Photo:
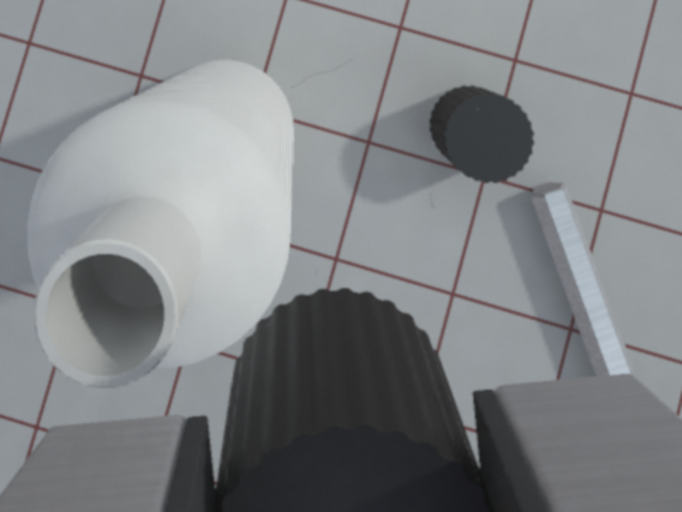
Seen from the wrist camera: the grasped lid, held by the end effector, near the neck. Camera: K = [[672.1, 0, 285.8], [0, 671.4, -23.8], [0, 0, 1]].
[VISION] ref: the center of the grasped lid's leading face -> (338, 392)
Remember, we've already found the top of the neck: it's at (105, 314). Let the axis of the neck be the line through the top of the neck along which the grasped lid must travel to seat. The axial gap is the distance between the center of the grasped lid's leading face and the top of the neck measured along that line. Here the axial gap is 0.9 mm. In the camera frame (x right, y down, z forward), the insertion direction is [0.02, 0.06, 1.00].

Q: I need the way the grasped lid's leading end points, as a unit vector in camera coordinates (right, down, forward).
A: [0.01, -0.04, 1.00]
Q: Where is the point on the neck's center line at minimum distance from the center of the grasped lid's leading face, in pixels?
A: (101, 319)
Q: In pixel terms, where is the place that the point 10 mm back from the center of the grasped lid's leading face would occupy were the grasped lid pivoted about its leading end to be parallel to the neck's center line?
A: (347, 482)
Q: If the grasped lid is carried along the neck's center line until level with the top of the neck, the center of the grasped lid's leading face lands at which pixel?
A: (337, 386)
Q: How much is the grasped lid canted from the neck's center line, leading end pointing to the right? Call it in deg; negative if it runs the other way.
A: -1
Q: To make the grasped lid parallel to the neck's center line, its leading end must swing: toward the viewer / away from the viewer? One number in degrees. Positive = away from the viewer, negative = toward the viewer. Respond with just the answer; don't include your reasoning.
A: +5
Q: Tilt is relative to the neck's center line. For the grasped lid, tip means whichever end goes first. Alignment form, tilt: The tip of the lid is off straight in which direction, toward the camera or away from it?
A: The tip is off straight by 5° toward the camera.
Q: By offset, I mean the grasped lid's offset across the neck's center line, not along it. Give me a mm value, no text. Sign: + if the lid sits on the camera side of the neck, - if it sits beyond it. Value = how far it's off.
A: -1.1
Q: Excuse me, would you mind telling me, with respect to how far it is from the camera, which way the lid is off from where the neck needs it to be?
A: Too far from the camera
